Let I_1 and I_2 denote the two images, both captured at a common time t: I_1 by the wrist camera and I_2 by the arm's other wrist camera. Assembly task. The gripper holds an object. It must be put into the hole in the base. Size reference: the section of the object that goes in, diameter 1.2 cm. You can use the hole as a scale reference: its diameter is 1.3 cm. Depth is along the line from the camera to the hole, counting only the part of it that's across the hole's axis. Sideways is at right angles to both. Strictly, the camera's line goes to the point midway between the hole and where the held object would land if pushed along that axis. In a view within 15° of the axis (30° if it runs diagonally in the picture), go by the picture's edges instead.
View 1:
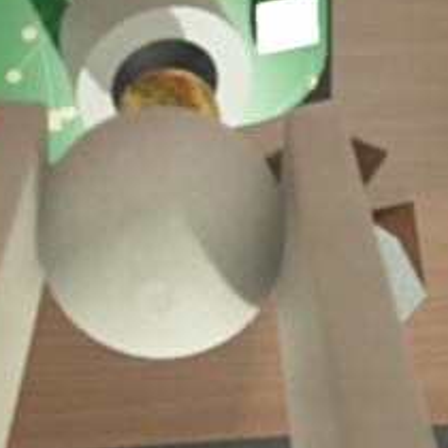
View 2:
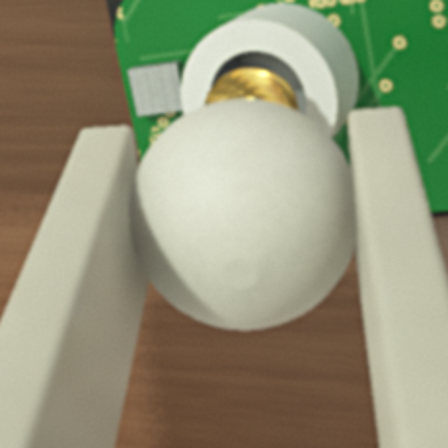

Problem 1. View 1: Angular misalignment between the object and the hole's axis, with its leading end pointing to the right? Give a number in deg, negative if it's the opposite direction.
11
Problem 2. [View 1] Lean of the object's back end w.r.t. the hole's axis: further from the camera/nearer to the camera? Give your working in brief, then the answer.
Leading end at [168, 115]
30 mm back along its center line: [160, 252]
If it were straight, that would be at [245, 291]
The difference has a component of 59.5 px nearer to the camera
At about 8.17 px/mm, that's 59.5 / 8.17 = 7.3 mm
Its back end leans asin(7.3 / 30) = 14° that way, so its leading end points further from the camera
Answer: nearer
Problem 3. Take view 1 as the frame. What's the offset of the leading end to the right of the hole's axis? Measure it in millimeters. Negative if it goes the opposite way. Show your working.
Leading end at [168, 115], hole at [165, 86]
Gap along the axis ≈ 5.9 mm
Pushed straight in, it lands at [156, 88]
Its miss has a component of 8.7 px to the left
Scale that way ≈ 8.58 px/mm
Offset = 8.7 / 8.58 = 1.0 mm
Answer: -1.0
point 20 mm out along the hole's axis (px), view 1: [210, 187]
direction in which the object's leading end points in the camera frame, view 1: [0.03, -0.40, 0.92]
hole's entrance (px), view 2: [257, 100]
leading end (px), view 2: [251, 111]
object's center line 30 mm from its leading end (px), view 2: [243, 233]
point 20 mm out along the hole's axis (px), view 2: [203, 144]
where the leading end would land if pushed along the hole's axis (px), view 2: [264, 99]
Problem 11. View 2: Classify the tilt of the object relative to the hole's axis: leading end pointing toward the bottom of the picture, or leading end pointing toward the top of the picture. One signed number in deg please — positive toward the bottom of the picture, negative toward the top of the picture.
-8
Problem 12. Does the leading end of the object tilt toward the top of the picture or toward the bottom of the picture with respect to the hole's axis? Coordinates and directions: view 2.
up
